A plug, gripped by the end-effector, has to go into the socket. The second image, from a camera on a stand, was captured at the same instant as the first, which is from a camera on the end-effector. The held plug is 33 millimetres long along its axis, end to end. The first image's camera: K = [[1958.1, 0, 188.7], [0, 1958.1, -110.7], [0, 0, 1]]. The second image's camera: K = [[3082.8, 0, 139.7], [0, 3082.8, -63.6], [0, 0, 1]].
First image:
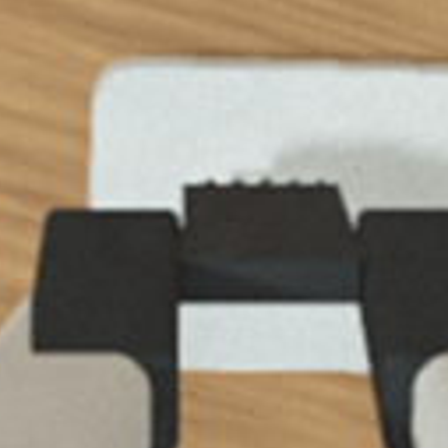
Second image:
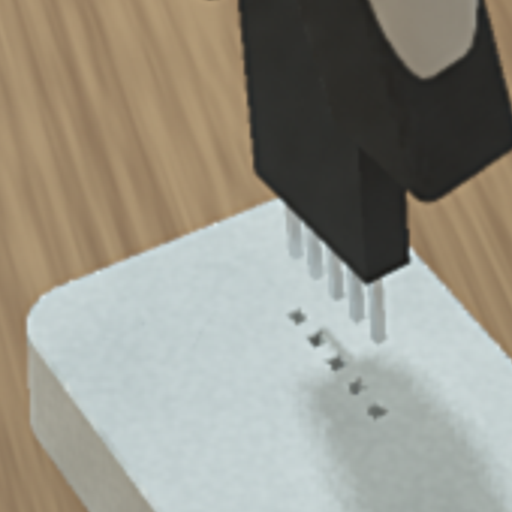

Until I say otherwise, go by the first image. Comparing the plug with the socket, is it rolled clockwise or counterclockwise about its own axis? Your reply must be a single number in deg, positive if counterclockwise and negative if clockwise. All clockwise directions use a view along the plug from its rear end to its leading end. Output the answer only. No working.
2

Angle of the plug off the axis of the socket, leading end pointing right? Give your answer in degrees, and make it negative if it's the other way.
4

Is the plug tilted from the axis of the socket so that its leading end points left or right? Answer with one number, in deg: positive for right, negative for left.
4

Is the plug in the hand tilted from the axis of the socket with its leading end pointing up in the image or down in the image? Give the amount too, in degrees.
4 degrees up

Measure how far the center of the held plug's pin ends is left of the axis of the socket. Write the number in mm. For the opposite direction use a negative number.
1.4

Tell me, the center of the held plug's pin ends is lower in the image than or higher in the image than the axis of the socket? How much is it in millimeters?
0.7 mm higher

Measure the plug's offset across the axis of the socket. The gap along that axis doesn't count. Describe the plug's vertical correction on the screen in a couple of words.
Move it down
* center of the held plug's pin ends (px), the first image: (256, 184)
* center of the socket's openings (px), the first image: (266, 184)
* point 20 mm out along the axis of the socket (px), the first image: (291, 220)
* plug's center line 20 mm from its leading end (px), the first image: (265, 238)
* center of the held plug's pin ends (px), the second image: (336, 296)
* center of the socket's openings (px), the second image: (336, 362)
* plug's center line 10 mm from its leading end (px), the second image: (328, 190)
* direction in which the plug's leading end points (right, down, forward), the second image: [0.09, 0.79, 0.61]
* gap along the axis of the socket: 5.0 mm
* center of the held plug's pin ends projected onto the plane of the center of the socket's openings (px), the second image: (334, 346)
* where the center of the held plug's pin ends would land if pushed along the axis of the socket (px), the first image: (251, 176)

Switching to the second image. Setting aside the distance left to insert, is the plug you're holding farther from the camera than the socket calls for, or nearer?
Farther

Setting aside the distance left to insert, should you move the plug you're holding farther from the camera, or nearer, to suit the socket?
Nearer
